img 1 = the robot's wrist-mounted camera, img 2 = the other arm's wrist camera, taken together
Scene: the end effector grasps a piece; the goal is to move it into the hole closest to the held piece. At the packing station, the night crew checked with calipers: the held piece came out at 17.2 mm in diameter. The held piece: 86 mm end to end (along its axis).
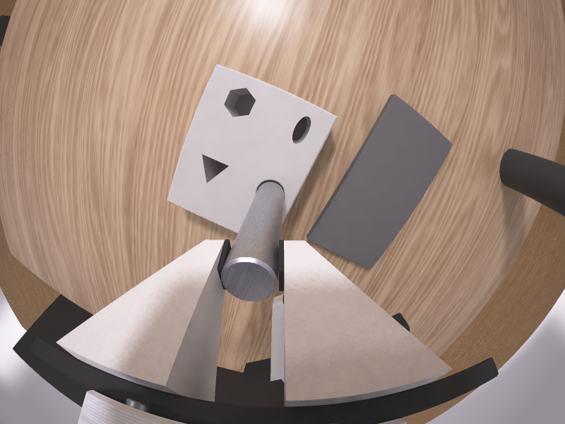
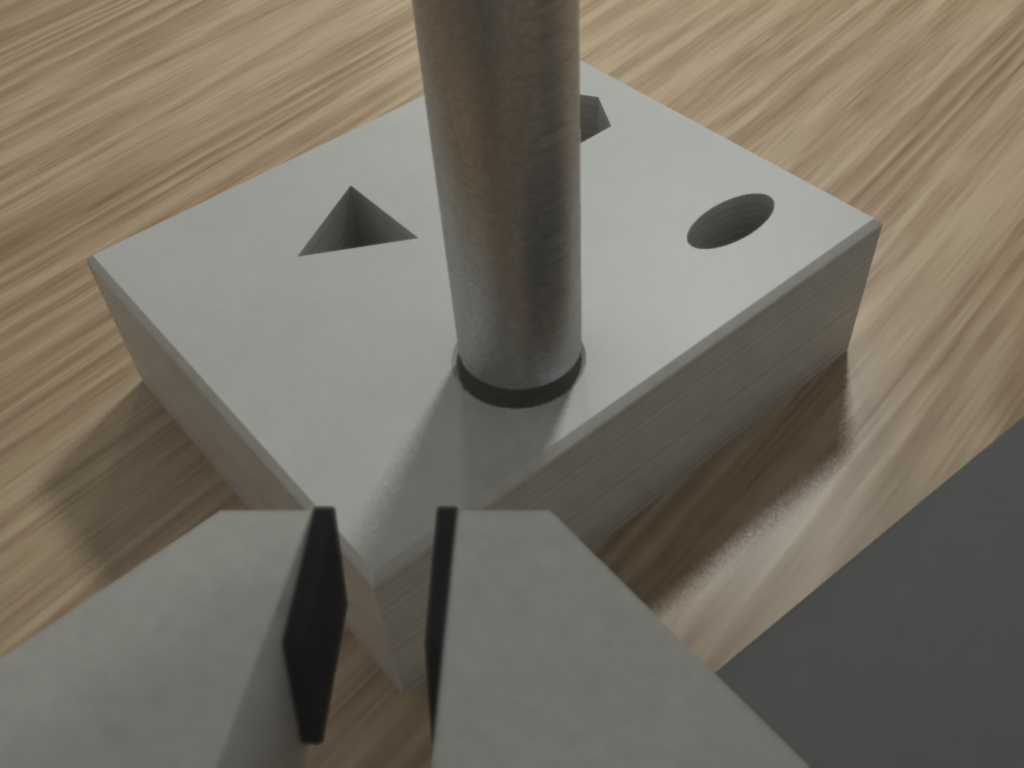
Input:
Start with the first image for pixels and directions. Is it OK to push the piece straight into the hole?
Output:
Yes. It's lined up and straight, so slide it straight in.
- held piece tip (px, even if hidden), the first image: (270, 194)
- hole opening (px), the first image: (270, 193)
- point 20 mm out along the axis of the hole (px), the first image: (267, 204)
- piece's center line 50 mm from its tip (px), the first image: (261, 229)
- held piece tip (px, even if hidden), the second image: (520, 348)
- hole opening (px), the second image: (518, 358)
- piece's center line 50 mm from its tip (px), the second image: (496, 11)
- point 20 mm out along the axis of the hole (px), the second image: (511, 249)
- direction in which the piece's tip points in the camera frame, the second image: [0.06, 0.68, 0.73]
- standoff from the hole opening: 1.9 mm
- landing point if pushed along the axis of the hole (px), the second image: (520, 358)
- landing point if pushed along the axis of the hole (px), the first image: (270, 193)
